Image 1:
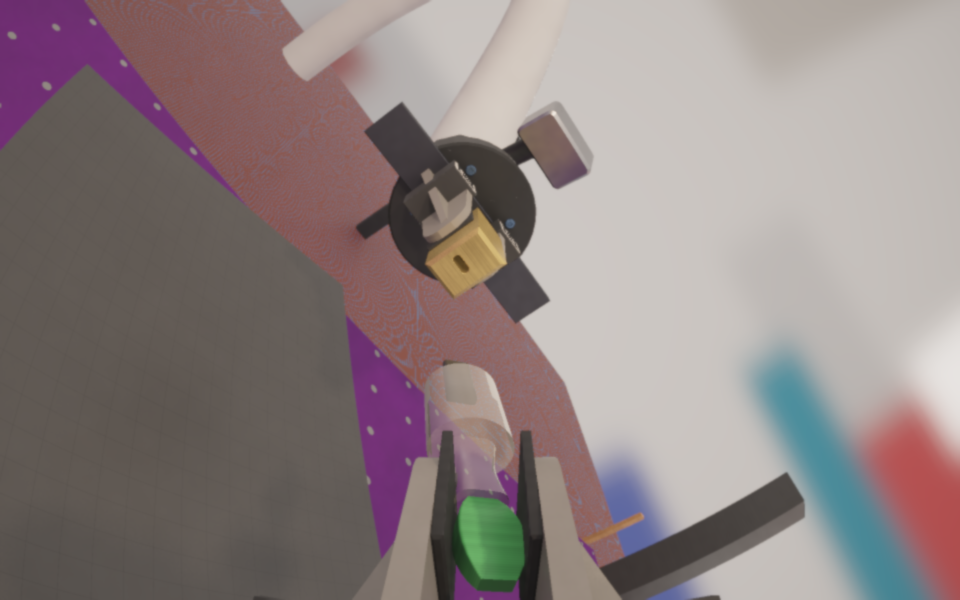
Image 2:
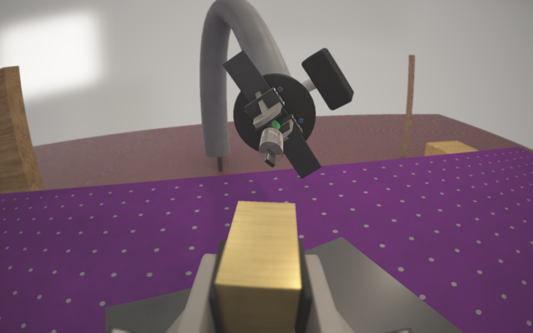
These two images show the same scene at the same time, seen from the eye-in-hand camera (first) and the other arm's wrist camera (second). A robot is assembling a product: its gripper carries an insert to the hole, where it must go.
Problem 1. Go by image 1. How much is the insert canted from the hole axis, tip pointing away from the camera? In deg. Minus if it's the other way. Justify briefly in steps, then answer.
If it were straight, the insert would be seen about 30° from end-on
It's seen about 25° from end-on
Its back end leans 30 - 25 = 5° toward the camera, so its tip points away from the camera
Answer: 5
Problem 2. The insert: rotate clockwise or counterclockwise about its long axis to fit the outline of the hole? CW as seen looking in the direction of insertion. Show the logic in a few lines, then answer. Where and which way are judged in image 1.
Across its tip, its midline runs from [442, 363] to [469, 367]
Matched to the hole, that would run from [447, 355] to [463, 374]
So it's rolled about 40° counterclockwise
Answer: clockwise
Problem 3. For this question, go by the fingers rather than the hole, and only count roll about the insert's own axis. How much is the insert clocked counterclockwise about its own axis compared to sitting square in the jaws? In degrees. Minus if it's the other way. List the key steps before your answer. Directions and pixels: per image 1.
Across its tip, its midline runs from [442, 363] to [469, 367]
Square in the fingers, that would run from [442, 366] to [469, 364]
So it's rolled about 14° clockwise
Answer: -14
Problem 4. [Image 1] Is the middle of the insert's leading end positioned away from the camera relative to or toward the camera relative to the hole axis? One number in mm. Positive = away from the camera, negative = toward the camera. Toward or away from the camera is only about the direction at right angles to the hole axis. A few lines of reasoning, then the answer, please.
Image 1: tip at [455, 365], hole at [461, 264]
Image 2: tip at [269, 163], hole at [270, 234]
Let g be the gap along the axis, d the offset away from image 1's camera, and s the offset to the right in image 1
s ≈ 0.3 mm
In image 1 it looks 24.2 mm out along the axis: 0.31 g + 0.95 d = 24.2
In image 2 it looks 39.0 mm out along the axis: 0.6 g - 0.53 d + 0.59 s = 39.0
Solving: g = 67.7 mm, d = 3.4 mm
Answer: 3.4
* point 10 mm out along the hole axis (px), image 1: [460, 273]
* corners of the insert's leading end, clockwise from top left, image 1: [443, 358], [470, 363], [467, 372], [441, 367]
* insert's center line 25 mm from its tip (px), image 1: [465, 419]
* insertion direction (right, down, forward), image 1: [-0.02, -0.38, 0.93]
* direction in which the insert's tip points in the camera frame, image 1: [-0.12, -0.30, 0.95]
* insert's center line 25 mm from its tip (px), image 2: [271, 144]
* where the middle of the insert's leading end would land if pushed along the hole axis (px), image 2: [261, 238]
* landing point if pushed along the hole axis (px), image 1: [461, 273]
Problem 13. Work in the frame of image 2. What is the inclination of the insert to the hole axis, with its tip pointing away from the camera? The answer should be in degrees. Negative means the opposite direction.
7
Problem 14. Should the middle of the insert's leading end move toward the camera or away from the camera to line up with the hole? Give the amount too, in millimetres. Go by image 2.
2.2 mm toward
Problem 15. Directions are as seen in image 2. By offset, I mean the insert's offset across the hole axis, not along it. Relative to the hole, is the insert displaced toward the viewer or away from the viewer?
Away from the viewer
